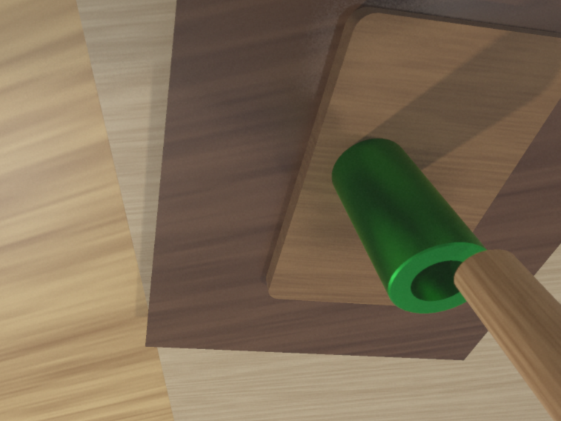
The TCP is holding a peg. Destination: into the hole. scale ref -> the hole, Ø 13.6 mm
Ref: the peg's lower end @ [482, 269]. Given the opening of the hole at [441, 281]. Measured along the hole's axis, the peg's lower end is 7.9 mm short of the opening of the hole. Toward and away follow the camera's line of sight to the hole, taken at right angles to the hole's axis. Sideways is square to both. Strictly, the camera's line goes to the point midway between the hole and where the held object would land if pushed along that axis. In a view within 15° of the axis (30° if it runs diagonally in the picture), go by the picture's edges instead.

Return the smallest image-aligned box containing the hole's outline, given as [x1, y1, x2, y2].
[410, 260, 472, 301]
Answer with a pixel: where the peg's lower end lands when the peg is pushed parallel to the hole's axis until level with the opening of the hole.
[460, 241]
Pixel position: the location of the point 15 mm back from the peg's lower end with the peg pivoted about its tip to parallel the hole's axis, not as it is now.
[536, 337]
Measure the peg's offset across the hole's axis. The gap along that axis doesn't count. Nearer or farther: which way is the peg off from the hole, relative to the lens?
Nearer
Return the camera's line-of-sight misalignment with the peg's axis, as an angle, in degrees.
56°
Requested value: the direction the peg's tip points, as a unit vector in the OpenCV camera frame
[-0.05, -0.54, 0.84]
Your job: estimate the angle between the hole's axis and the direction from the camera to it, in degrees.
56°
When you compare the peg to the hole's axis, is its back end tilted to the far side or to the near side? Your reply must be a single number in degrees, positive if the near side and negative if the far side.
1
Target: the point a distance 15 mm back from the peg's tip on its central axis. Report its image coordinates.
[538, 336]
